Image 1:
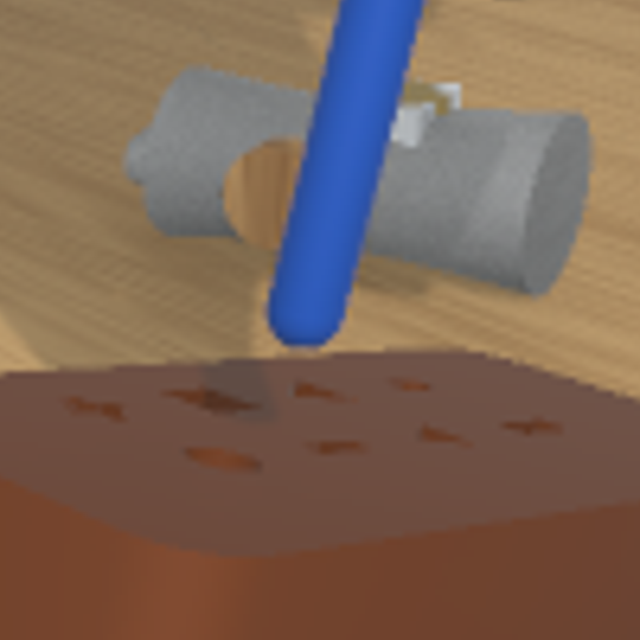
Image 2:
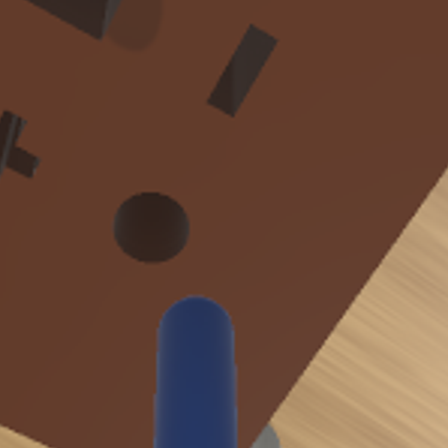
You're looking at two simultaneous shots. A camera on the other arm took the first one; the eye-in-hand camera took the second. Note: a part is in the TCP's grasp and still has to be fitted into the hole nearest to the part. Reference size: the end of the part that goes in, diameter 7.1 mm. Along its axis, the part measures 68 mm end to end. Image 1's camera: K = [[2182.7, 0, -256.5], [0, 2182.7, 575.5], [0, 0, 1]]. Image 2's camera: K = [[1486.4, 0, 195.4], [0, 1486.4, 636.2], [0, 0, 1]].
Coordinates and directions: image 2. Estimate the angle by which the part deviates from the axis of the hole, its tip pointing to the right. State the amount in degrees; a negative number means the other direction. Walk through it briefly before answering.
Tip at (195, 315)
10 mm back along its center line: (195, 374)
If it were straight, that would be at (194, 372)
The difference has a component of 2.0 px to the right
At about 11.19 px/mm, that's 2.0 / 11.19 = 0.2 mm
Its back end leans asin(0.2 / 10) = 1° that way, so its tip points to the left
So: -1
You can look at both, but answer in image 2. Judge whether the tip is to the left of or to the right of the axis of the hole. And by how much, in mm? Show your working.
Tip at (195, 315), hole at (151, 228)
Gap along the axis ≈ 12.4 mm
Pushed straight in, it lands at (197, 252)
Its miss has a component of 48.0 px to the right
Scale that way ≈ 10.01 px/mm
Offset = 48.0 / 10.01 = 4.8 mm
So: 4.8 mm right
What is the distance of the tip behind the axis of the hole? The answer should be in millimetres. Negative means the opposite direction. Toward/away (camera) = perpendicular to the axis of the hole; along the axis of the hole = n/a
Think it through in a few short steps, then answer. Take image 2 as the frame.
Image 2: tip at (195, 315), hole at (151, 228)
Image 1: tip at (296, 347), hole at (222, 458)
Let g be the gap along the axis, d the offset away from image 2's camera, and s the offset to the right in image 2
s ≈ 4.8 mm
In image 2 it looks 7.5 mm out along the axis: 0.45 g + 0.89 d - 0.03 s = 7.5
In image 1 it looks 11.3 mm out along the axis: 0.97 g - 0.24 d - 0.05 s = 11.3
Solving: g = 12.5 mm, d = 2.3 mm
So: 2.3
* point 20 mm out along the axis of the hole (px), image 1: (269, 253)
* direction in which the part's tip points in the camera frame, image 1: [-0.15, 0.93, 0.35]
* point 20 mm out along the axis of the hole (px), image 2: (142, 333)
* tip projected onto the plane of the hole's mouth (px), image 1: (266, 476)
